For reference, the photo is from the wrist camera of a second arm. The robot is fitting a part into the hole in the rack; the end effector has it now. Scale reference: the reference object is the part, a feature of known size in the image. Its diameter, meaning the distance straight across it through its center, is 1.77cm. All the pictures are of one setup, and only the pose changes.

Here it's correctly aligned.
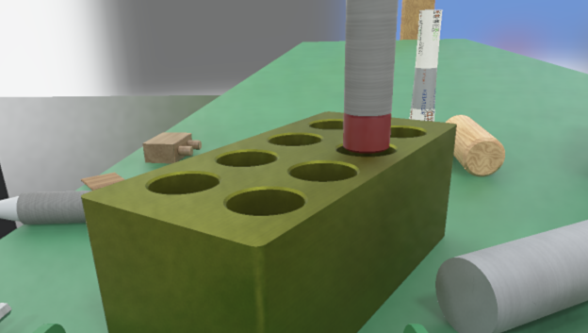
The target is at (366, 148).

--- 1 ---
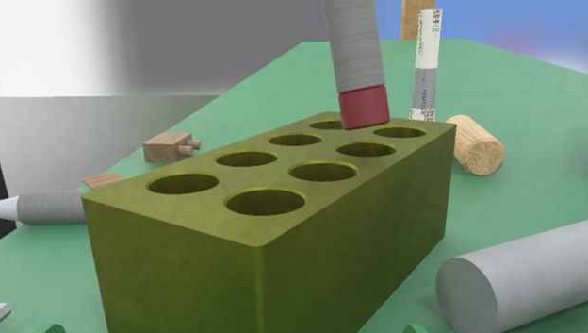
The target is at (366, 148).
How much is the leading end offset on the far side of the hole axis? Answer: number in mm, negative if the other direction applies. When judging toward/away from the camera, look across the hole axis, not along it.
-3.2
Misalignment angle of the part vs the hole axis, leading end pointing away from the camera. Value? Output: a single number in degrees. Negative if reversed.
-10
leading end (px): (366, 126)

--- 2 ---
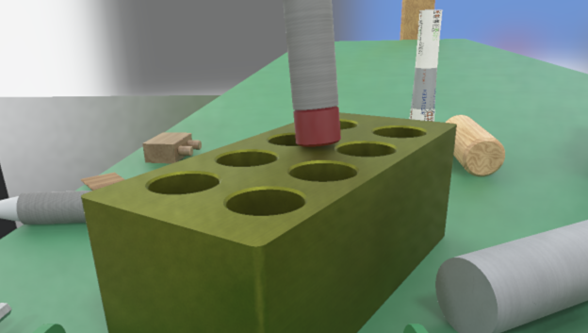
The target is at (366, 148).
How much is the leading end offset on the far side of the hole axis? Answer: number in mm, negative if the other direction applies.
3.0
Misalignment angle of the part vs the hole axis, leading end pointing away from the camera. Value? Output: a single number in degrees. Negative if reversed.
-6
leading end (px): (318, 143)

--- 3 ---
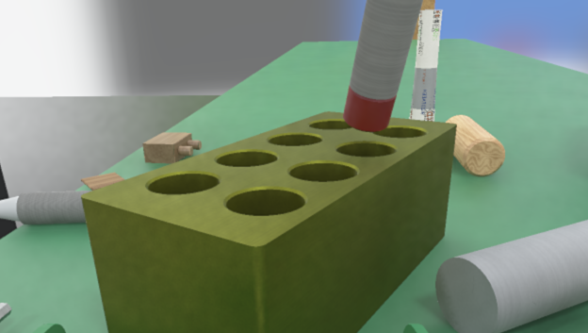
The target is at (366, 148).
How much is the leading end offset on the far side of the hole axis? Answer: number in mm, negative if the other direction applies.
2.9
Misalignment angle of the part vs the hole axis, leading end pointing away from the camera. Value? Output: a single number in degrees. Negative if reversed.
17
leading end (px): (365, 121)

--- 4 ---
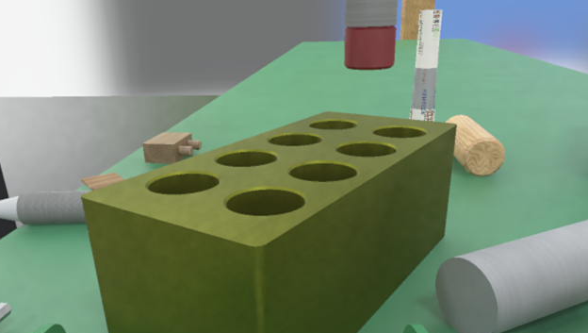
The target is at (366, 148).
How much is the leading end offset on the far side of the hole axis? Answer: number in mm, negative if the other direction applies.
-1.9
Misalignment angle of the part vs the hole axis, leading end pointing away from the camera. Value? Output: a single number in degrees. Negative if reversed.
0
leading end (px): (368, 67)
